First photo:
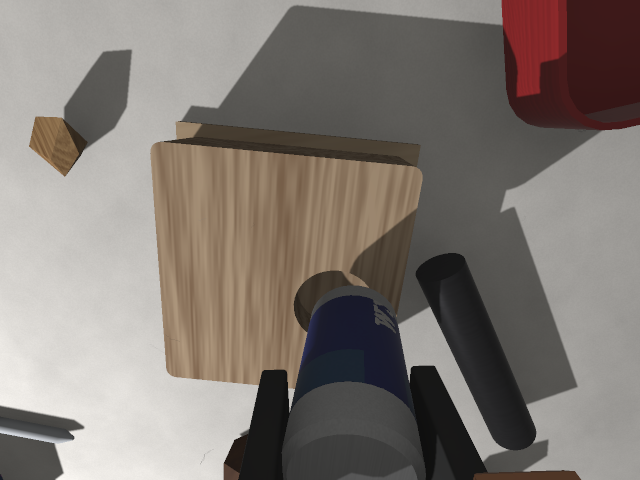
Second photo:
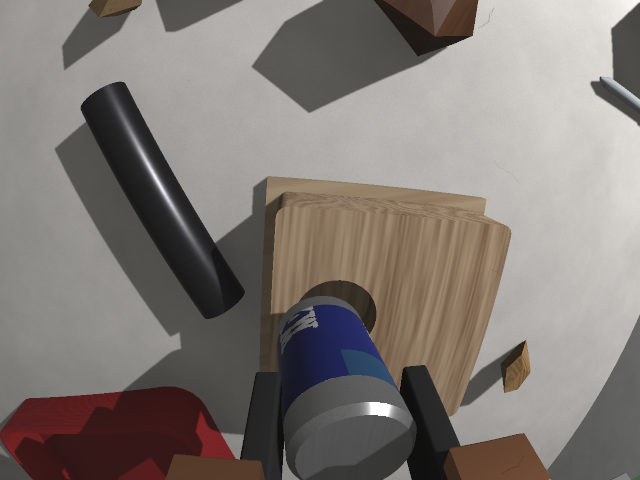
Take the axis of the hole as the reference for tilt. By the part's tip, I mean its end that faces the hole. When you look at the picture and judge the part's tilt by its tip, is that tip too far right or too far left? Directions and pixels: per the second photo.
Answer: The tip is too far left.
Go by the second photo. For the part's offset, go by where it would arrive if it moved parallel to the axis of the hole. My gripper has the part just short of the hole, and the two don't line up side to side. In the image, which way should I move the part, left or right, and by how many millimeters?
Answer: Right, 7.3 mm
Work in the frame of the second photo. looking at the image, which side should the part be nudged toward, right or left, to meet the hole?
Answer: right
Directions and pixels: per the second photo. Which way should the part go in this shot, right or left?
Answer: It should go right.
